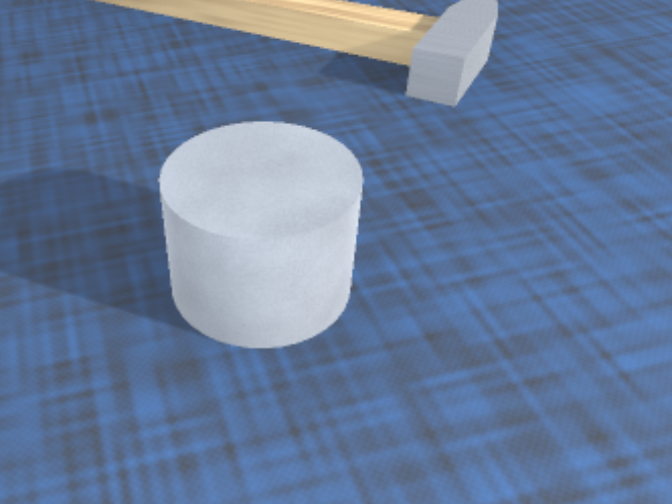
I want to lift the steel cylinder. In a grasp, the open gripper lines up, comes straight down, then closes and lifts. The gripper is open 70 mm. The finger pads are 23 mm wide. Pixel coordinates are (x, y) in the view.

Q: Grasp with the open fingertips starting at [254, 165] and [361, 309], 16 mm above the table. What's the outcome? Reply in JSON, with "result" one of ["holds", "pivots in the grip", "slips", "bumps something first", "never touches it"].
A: {"result": "holds"}
